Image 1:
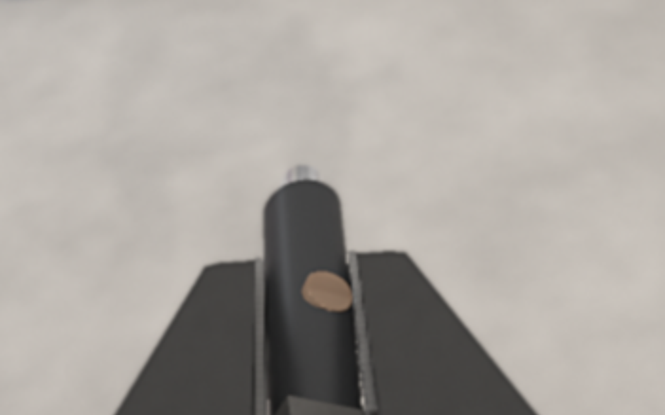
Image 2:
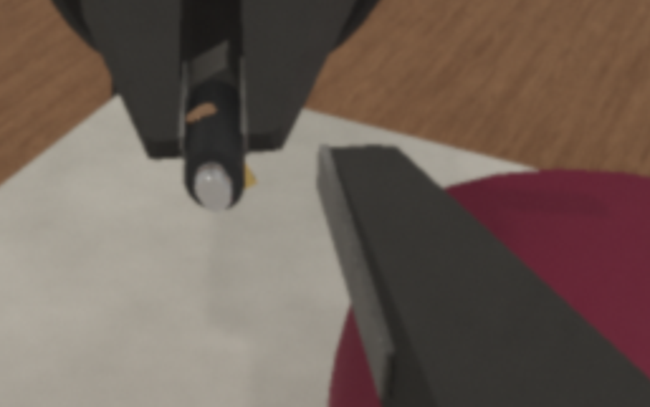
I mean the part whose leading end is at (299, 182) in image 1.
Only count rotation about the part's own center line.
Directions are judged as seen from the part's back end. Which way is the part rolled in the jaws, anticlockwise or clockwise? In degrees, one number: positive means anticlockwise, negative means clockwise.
-25
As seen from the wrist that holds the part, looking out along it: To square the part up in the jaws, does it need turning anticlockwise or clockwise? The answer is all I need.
anticlockwise
